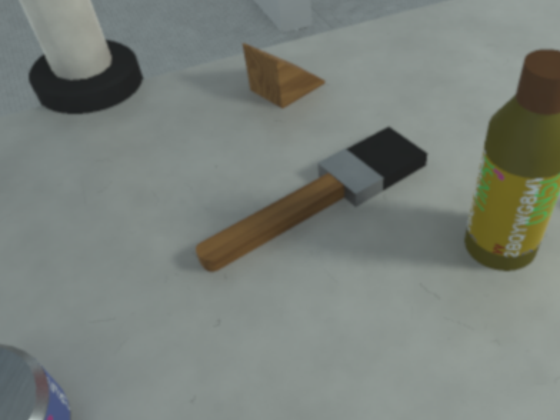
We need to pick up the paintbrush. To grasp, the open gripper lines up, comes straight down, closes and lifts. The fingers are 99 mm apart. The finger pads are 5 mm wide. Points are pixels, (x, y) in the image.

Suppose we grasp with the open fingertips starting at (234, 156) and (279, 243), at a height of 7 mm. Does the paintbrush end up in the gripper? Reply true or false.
true
